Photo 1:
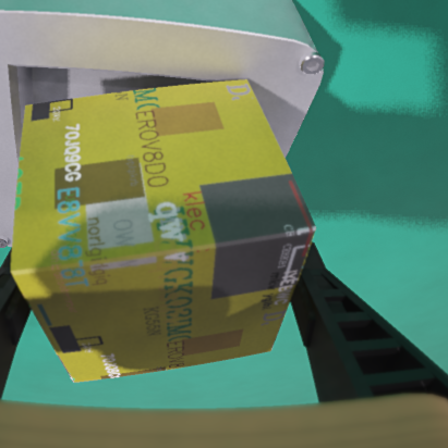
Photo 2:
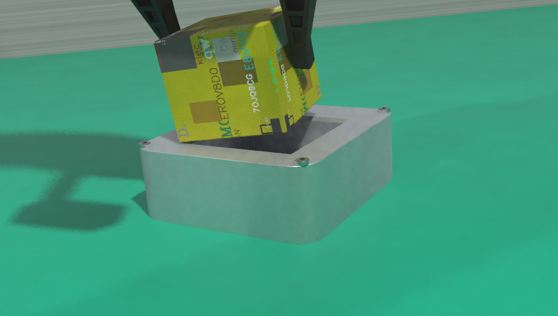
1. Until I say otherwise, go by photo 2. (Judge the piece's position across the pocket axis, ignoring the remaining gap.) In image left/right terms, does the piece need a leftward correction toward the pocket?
No

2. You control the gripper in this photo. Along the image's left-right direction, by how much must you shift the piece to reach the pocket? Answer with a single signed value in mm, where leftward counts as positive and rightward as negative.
-6.7 mm

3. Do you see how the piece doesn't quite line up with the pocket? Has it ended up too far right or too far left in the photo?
It's ended up too far left.

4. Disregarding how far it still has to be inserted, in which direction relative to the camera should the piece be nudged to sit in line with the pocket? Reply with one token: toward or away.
toward

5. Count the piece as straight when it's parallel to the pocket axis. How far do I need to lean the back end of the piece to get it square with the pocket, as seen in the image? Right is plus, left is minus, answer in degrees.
7°

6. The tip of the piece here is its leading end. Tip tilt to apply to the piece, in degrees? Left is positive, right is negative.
+7°

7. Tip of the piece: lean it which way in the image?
Left
